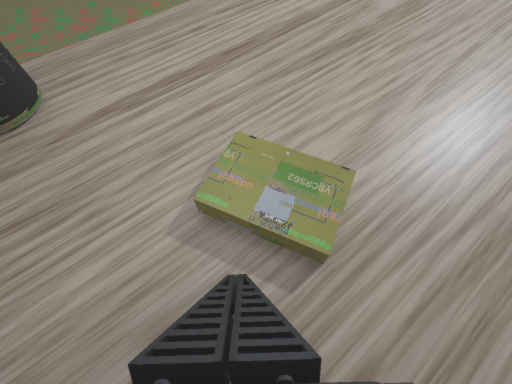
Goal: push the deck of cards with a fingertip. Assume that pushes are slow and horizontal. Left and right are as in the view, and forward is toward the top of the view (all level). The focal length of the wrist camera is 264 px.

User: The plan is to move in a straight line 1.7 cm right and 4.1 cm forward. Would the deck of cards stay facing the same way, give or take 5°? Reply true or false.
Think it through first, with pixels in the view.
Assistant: The push goes from [237, 279] to [268, 208].
In the view, it goes mostly up.
The center of mass is at [276, 191].
The push's line passes through the center of mass.
Pushing up, through the center of mass, slides it with almost no turn.
Answer: true
